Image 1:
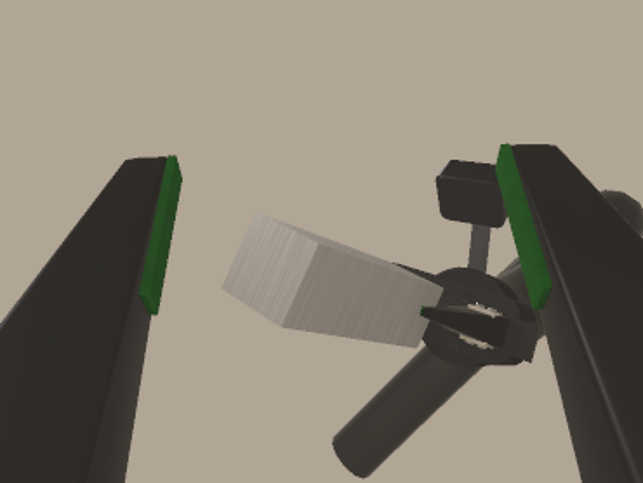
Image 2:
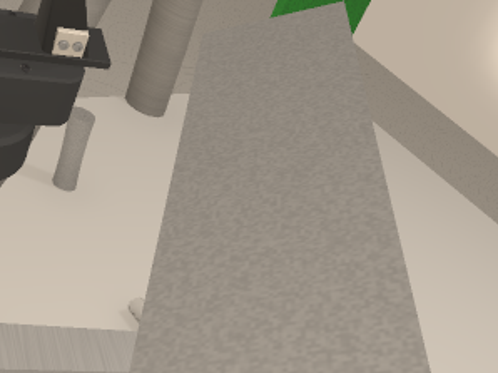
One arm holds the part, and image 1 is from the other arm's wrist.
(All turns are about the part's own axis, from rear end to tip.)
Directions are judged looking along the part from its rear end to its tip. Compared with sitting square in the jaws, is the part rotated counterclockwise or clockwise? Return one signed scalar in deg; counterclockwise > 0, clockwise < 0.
8.0
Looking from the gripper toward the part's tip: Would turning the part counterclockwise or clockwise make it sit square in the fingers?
clockwise
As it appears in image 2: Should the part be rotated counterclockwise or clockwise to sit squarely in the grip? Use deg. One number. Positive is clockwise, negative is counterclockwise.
8.0
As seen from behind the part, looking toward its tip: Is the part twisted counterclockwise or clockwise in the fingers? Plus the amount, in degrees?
8.0° counterclockwise
